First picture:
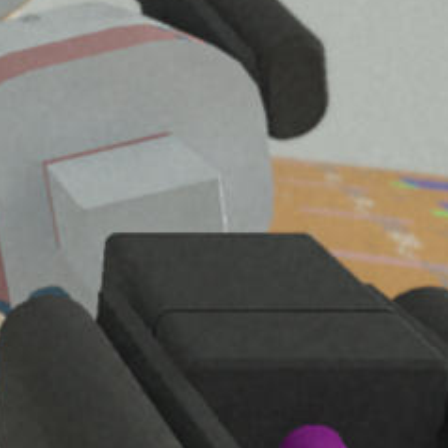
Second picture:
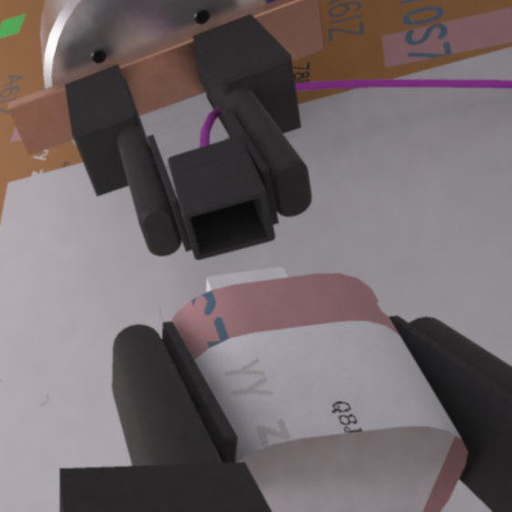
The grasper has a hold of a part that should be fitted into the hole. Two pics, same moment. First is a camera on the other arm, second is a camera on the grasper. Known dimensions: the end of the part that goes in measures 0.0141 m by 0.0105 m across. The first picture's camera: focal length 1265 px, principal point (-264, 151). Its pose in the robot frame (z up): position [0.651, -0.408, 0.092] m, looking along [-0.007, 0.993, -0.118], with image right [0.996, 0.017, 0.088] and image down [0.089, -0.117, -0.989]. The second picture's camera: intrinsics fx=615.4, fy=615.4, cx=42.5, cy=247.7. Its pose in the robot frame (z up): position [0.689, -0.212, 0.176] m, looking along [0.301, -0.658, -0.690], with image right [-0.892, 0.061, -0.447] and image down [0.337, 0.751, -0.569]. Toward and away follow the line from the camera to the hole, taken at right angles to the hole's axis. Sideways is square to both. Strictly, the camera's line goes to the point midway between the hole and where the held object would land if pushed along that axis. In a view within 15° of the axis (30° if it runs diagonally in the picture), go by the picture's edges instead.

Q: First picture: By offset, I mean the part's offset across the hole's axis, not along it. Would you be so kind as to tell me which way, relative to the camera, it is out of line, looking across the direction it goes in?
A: Away from the camera

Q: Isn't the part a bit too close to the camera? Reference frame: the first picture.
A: No

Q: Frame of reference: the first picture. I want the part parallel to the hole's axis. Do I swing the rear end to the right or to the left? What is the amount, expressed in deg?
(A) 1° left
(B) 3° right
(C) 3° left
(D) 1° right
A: B

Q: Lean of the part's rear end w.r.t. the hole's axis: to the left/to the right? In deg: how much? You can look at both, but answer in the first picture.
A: Left, 3°

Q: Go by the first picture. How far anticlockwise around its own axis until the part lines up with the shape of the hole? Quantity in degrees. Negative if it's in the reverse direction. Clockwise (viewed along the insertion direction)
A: 13

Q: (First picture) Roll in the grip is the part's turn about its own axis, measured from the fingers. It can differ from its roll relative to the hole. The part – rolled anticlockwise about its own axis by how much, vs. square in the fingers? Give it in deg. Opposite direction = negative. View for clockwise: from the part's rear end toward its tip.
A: 8
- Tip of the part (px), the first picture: (158, 238)
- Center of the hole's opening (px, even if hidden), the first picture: (200, 305)
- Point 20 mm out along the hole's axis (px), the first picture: (139, 222)
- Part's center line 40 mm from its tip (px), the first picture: (51, 125)
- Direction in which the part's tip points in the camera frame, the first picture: [0.03, 0.31, -0.95]
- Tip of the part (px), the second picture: (242, 291)
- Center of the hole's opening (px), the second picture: (229, 228)
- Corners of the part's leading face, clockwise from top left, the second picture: (207, 276), (279, 266), (275, 305), (206, 314)
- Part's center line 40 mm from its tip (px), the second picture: (325, 479)
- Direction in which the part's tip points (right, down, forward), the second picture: [-0.04, -0.61, 0.79]
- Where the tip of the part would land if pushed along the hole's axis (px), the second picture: (223, 233)
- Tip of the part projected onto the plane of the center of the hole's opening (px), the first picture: (217, 316)
